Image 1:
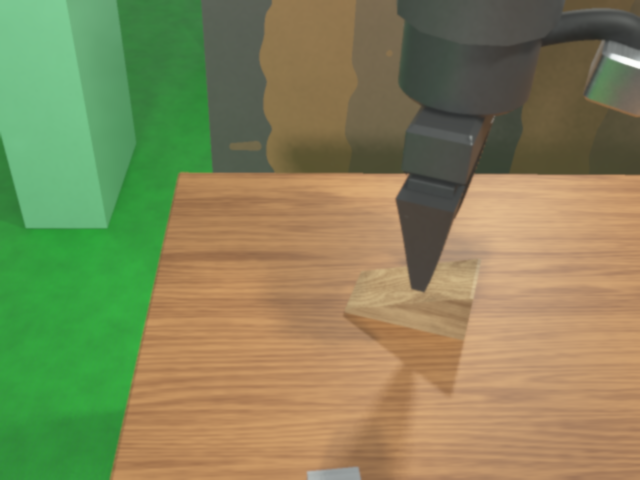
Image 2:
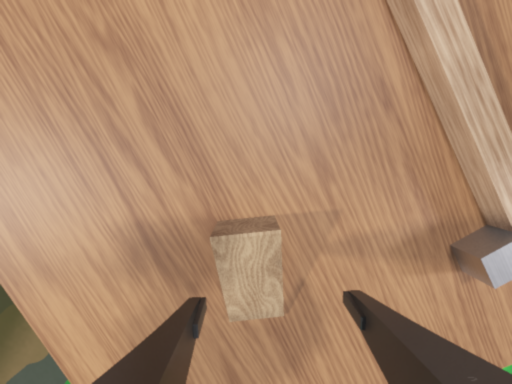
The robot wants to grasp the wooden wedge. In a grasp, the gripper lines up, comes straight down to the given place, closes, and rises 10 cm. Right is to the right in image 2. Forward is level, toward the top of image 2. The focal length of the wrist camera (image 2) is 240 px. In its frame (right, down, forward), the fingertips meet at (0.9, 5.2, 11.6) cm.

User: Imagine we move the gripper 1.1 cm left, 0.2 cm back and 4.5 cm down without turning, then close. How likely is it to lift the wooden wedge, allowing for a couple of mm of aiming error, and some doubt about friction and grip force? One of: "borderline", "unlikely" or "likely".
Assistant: likely

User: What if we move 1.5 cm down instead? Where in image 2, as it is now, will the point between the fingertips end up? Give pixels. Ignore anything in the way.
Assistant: (271, 283)

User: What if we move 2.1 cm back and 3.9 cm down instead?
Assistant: (268, 293)

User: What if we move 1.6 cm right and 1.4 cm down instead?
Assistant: (301, 283)

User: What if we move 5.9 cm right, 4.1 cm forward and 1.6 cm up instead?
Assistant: (427, 225)

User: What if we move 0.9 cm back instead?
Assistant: (274, 316)

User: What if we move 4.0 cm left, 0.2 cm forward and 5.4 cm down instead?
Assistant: (209, 252)

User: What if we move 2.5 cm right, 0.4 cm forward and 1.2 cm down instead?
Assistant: (320, 278)
